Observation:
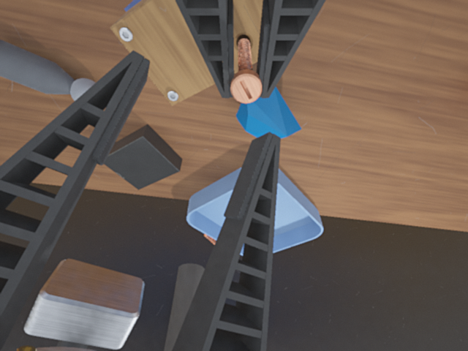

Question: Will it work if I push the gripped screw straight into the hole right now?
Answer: Yes. It's lined up and straight, so guide it straight in.
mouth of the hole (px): (243,43)
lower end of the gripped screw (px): (243,44)
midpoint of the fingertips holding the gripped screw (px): (245,86)
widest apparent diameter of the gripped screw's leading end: 13 px
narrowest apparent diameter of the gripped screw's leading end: 12 px
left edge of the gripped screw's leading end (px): (238,45)
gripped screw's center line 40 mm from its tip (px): (246,85)
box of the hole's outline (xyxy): [236, 35, 250, 50]
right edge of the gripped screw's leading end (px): (249,44)
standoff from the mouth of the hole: 0.22 cm
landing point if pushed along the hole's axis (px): (243,43)
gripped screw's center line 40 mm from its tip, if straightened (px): (246,84)
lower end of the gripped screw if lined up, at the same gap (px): (243,44)
